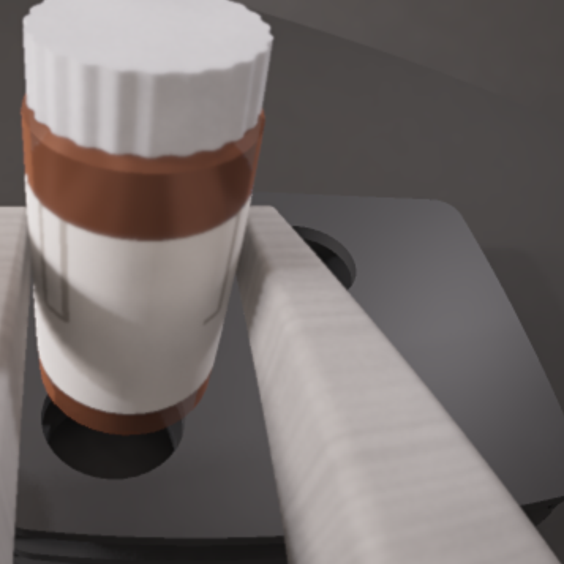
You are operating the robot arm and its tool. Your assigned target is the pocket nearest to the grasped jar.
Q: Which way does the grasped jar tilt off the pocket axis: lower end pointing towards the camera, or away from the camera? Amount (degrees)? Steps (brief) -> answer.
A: Lower end at (125, 367)
50 mm back along its center line: (138, 191)
If it were straight, that would be at (138, 191)
The difference has a component of 0.0 px away from the camera
At about 3.45 px/mm, that's 0.0 / 3.45 = 0.0 mm
Its upper end leans asin(0.0 / 50) = 0° that way
=> 0°

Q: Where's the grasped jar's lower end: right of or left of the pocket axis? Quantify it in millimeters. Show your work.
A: Lower end at (125, 367), pocket at (113, 416)
Gap along the axis ≈ 32.4 mm
Pushed straight in, it lands at (119, 438)
Its miss has a component of 7.6 px right
Scale that way ≈ 3.7 px/mm
Offset = 7.6 / 3.7 = 2.1 mm
=> Right, 2.1 mm

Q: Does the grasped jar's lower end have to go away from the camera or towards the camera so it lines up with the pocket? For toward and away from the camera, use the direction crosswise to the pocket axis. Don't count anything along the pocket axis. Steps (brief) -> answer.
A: Lower end at (125, 367), pocket at (113, 416)
Gap along the axis ≈ 32.4 mm
Pushed straight in, it lands at (119, 438)
Its miss has a component of 22.3 px towards the camera
Scale that way ≈ 3.08 px/mm
Offset = 22.3 / 3.08 = 7.2 mm
=> Away

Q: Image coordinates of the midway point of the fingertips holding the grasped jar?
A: (134, 228)

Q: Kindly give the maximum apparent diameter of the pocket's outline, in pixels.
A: 144 px

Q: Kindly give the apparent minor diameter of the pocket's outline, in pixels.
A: 118 px
